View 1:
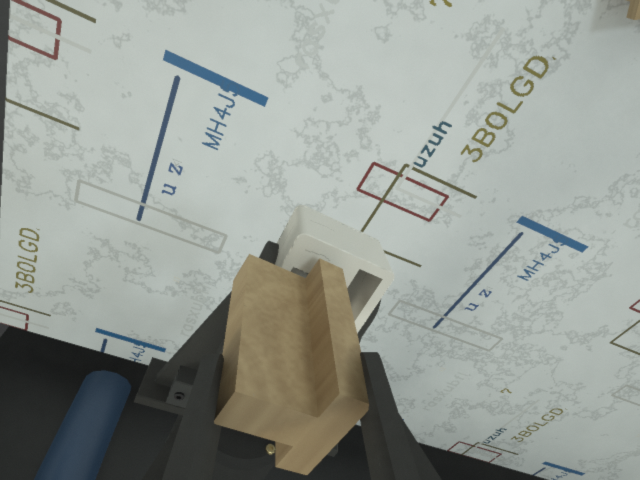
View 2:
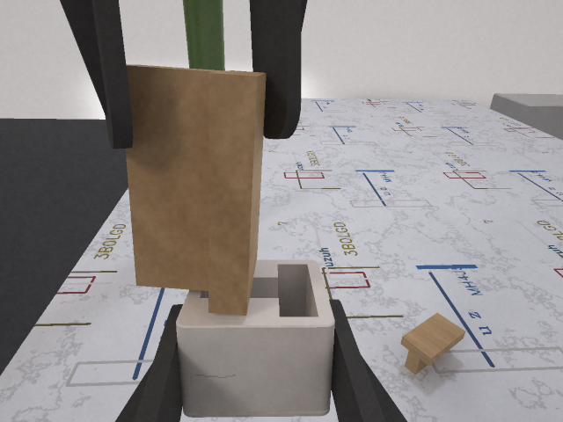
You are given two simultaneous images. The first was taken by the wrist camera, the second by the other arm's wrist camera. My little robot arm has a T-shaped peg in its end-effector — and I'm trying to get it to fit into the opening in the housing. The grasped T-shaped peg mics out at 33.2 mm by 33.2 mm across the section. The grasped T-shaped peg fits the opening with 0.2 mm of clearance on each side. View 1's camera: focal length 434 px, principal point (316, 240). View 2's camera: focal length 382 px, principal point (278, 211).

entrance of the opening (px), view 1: (324, 296)
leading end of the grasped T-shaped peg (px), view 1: (281, 284)
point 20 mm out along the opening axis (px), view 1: (328, 328)
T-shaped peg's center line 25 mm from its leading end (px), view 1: (282, 330)
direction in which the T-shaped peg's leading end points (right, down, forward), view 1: [-0.08, -0.52, 0.85]
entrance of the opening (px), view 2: (258, 287)
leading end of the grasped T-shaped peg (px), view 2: (198, 278)
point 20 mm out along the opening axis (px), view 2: (257, 225)
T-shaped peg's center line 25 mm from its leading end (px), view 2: (197, 201)
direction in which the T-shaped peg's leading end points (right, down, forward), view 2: [-0.07, 0.93, 0.36]
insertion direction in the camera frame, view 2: [-0.01, 0.96, 0.29]
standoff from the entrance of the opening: 3 mm
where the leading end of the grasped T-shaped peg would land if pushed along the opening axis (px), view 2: (199, 287)
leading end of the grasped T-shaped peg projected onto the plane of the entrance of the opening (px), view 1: (281, 279)
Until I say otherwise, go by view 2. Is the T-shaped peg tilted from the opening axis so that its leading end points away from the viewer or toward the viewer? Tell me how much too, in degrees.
5° away
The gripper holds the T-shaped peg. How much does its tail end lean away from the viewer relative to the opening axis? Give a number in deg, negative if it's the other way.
-5
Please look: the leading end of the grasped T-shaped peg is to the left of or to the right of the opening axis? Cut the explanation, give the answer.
left
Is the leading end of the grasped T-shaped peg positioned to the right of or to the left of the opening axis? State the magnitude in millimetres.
18 mm left
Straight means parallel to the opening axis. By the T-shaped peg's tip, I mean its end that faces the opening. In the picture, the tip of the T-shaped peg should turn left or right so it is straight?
right
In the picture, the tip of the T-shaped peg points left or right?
left
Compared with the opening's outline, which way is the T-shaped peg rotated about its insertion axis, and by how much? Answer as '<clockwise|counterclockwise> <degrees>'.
clockwise 3
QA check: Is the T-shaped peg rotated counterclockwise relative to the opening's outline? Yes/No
No
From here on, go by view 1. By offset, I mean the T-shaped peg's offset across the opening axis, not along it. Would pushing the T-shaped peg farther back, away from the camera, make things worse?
No
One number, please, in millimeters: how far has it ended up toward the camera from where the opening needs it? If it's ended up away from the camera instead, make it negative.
+9 mm
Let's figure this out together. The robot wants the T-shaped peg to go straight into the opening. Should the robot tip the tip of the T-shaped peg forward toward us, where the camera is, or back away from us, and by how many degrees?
Back away from us, 6 degrees.
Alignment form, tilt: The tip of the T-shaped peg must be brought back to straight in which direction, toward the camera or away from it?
The tip must be brought back 6° away from the camera.
